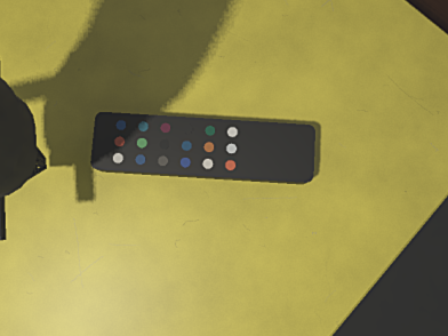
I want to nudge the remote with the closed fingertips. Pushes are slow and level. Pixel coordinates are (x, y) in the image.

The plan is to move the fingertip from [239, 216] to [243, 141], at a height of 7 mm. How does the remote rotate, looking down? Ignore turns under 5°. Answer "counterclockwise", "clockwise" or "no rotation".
counterclockwise

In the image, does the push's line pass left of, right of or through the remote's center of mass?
Right of it

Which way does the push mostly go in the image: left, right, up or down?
up
